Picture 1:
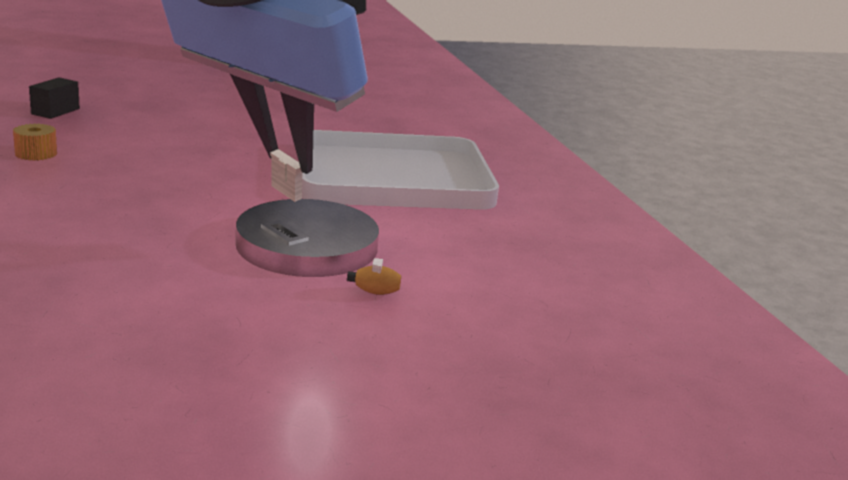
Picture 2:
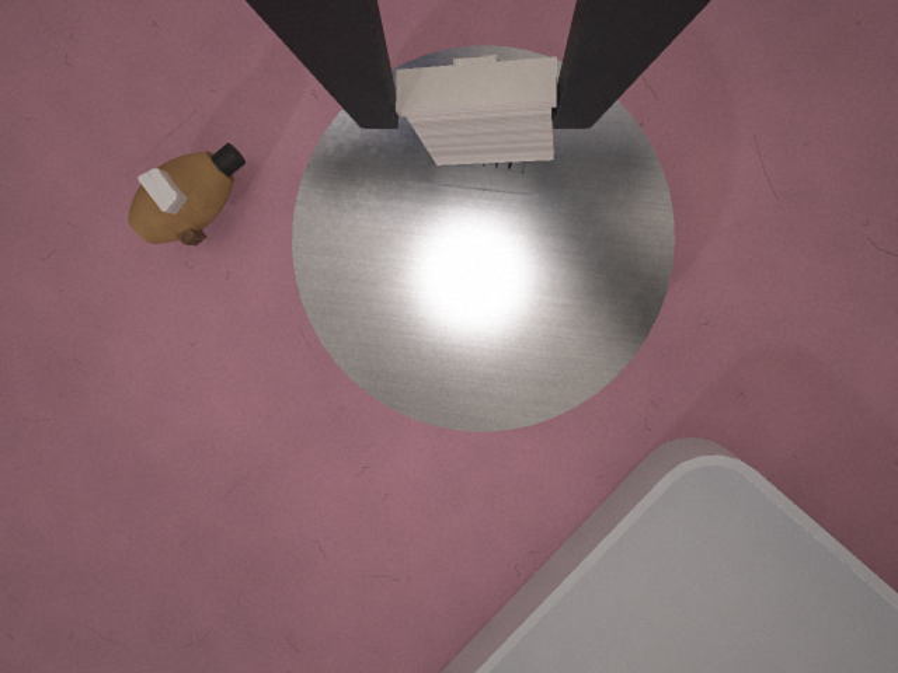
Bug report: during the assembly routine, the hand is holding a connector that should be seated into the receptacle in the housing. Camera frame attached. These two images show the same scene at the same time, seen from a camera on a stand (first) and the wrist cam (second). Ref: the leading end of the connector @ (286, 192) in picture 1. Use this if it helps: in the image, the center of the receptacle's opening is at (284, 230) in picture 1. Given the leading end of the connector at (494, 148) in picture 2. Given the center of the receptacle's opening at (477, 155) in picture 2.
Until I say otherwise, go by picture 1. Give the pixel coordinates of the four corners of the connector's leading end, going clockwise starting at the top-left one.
(271, 186), (278, 183), (301, 198), (294, 202)

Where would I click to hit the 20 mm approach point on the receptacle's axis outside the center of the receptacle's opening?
(285, 199)

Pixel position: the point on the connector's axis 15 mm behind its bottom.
(286, 171)

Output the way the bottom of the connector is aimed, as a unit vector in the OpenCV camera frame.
[-0.10, 0.80, 0.60]

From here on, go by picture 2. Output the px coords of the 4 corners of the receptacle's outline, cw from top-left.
(430, 137), (527, 147), (523, 174), (428, 163)

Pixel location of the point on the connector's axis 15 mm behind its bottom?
(482, 111)

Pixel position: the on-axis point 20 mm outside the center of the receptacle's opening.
(476, 132)

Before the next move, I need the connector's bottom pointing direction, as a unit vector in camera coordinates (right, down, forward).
[0.20, 0.05, 0.98]

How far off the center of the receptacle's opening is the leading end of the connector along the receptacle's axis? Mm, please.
23 mm

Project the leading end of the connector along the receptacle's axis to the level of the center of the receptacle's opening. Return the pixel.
(492, 171)

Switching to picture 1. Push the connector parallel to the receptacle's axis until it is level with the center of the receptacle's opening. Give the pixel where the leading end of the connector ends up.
(285, 227)

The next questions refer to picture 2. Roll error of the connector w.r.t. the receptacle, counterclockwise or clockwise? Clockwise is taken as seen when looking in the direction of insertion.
counterclockwise

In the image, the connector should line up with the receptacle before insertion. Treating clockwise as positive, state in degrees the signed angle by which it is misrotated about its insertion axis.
-6°

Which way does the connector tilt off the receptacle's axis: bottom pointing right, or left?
right

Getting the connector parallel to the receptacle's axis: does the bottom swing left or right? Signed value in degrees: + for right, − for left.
-8

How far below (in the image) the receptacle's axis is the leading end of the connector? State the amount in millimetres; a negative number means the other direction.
3

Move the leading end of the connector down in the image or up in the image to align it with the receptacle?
up

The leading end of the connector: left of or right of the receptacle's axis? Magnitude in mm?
3 mm right

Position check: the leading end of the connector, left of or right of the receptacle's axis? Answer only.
right

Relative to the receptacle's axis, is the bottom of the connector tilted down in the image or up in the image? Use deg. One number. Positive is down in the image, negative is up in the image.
9

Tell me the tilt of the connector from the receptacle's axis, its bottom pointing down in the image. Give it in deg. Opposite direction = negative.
9

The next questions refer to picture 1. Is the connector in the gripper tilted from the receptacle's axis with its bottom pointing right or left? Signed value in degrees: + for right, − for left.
1
